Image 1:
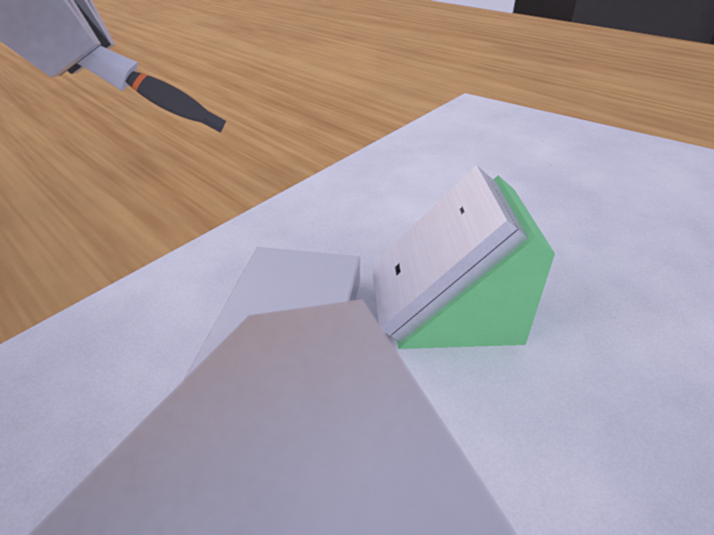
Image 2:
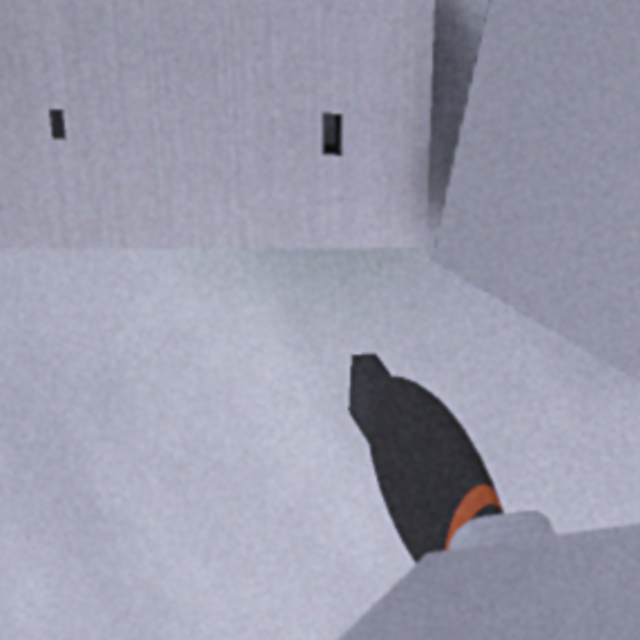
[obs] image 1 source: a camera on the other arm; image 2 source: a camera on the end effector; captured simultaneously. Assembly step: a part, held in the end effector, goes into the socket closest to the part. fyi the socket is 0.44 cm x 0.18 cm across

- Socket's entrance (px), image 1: [397, 269]
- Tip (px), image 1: [223, 126]
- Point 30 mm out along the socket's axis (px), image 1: [320, 218]
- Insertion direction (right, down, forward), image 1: [0.77, 0.48, 0.42]
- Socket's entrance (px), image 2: [332, 134]
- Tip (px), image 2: [361, 381]
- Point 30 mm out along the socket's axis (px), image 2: [380, 226]
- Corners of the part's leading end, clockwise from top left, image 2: [350, 353], [374, 351], [371, 408], [347, 410]
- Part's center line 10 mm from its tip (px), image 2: [413, 458]
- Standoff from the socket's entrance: 64.6 mm
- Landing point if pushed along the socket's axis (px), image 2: [261, 115]
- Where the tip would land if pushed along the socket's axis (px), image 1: [415, 257]
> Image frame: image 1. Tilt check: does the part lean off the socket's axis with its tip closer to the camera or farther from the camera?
Closer
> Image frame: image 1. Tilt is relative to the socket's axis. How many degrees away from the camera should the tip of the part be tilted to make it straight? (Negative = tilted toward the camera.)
4°
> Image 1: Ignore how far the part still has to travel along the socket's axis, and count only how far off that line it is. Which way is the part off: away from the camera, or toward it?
toward
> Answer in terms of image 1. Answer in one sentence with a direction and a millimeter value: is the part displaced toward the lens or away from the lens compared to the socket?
It is displaced 4.8 mm toward the lens.
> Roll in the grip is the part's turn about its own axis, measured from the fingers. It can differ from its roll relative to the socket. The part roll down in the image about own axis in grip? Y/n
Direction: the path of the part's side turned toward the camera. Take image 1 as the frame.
Yes
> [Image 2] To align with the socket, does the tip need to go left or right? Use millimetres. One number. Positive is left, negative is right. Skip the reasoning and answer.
-6.1
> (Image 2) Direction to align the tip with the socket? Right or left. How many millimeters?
6.1 mm right
